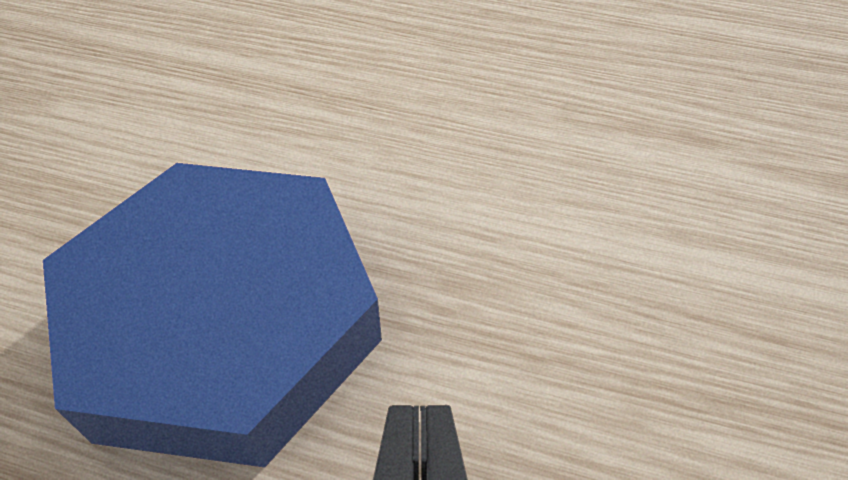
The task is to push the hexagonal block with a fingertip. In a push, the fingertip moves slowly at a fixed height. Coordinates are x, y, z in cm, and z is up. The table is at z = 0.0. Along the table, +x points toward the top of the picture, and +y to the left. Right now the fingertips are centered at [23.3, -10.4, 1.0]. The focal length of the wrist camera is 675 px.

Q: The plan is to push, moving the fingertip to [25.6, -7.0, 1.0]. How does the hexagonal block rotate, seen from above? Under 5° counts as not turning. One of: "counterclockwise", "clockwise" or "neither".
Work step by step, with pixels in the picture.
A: The push goes from [419, 427] to [257, 320].
In the picture, it goes mostly left.
The center of mass is at [216, 301]. Projected to the push's height, it's at [214, 296].
The push's line passes through the center of mass.
Pushing left, through the center of mass, slides it with almost no turn.
Answer: neither

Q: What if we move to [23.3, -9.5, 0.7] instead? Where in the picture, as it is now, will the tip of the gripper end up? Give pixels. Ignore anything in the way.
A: [376, 434]
